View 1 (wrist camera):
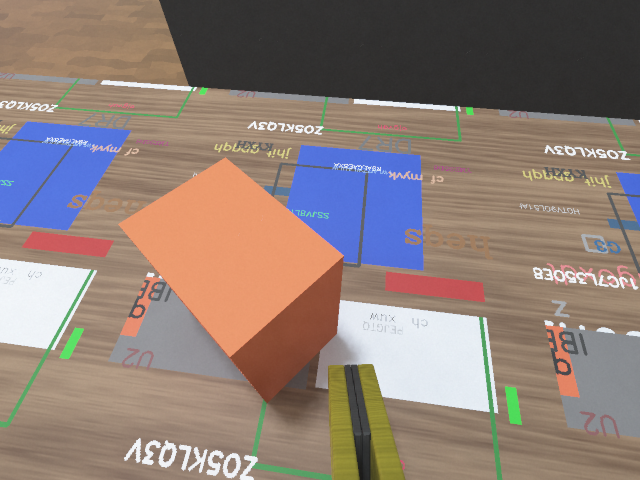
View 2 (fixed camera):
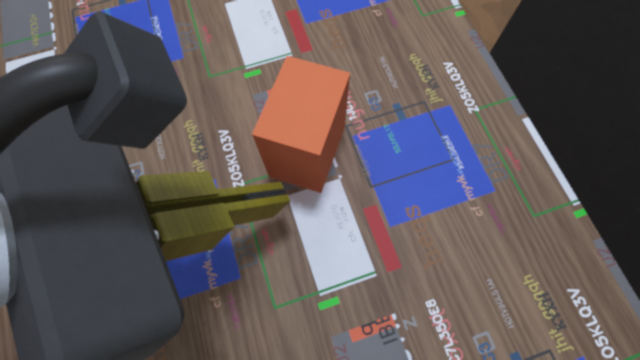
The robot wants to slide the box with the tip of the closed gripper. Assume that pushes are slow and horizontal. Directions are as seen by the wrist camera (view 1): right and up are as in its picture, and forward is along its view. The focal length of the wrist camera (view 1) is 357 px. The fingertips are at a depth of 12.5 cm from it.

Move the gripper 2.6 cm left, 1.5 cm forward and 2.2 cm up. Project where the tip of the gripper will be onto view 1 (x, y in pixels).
[280, 320]

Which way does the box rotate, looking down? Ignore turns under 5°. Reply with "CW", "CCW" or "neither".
neither
